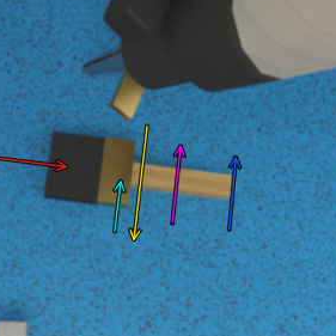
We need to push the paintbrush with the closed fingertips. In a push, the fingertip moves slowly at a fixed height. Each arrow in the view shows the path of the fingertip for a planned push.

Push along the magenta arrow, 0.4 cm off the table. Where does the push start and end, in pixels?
From (172, 223) to (180, 146)

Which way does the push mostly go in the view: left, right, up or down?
up

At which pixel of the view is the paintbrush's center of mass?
(121, 174)

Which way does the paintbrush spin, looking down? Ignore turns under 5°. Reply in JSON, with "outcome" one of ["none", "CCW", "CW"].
{"outcome": "CCW"}
